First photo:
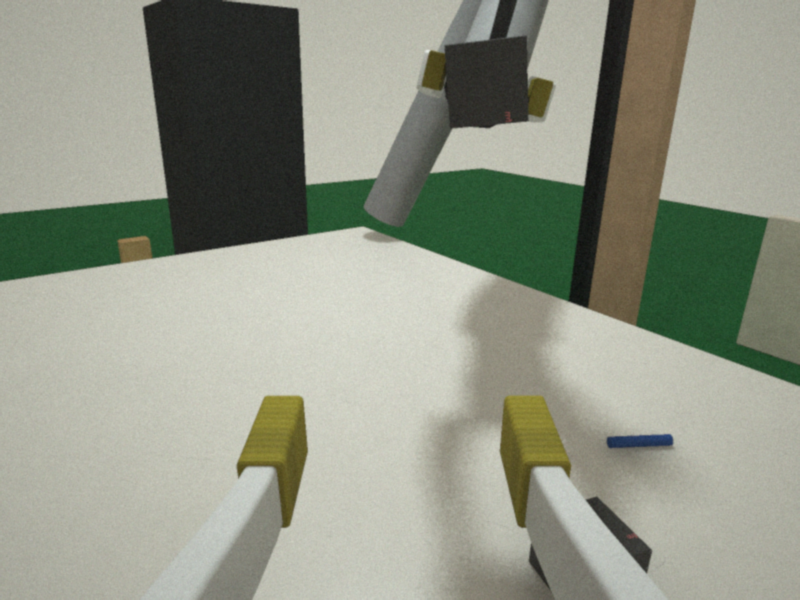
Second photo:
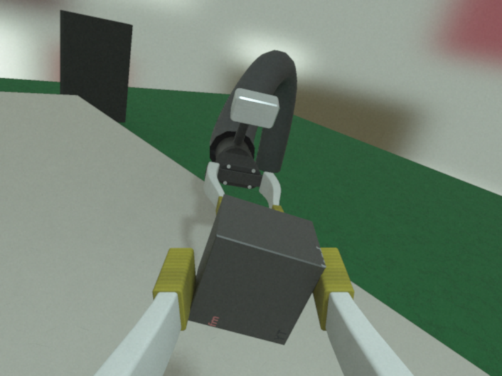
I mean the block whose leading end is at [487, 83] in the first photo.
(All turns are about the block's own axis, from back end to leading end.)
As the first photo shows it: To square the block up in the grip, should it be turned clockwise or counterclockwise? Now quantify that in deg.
clockwise, 19°
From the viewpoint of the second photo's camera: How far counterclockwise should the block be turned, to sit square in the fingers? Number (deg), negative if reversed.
19
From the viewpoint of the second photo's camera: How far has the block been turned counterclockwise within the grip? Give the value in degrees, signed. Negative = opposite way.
-19
